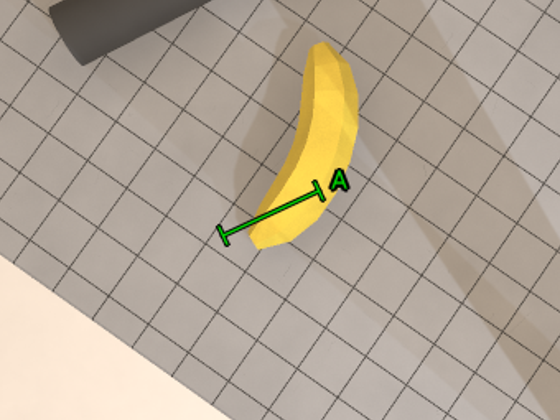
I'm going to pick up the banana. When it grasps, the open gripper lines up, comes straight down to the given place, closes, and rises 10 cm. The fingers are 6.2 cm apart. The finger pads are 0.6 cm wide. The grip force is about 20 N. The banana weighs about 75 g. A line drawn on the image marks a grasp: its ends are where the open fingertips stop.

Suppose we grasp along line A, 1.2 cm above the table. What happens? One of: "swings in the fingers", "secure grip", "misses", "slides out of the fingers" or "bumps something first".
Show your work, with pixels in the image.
Open fingertips: [223, 235] and [318, 190]
Way in: a finger hits the banana at [325, 175].
Answer: bumps something first
